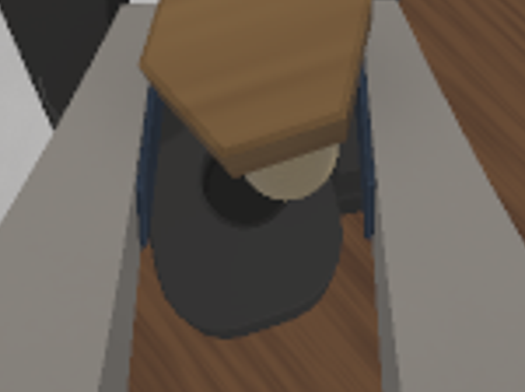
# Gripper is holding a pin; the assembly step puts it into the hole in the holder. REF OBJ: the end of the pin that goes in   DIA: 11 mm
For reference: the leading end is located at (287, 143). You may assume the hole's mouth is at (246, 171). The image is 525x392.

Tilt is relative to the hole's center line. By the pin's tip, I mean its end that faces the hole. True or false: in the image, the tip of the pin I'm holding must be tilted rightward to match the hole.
False

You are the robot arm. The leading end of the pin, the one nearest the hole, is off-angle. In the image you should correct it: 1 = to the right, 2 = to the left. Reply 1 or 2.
2

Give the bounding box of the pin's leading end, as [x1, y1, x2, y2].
[237, 90, 338, 200]

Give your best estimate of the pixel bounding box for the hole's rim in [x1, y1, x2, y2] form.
[200, 121, 292, 222]

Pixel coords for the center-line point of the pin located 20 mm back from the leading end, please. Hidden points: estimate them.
(277, 105)

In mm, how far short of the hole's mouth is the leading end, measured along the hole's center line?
Hard to tell when looking along the axis: about 10 to 28 mm. A look from the side would settle it.

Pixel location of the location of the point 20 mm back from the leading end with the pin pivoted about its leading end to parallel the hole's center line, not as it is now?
(288, 106)

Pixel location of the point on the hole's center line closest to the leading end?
(241, 139)

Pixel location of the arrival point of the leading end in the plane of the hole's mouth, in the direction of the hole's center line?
(287, 175)
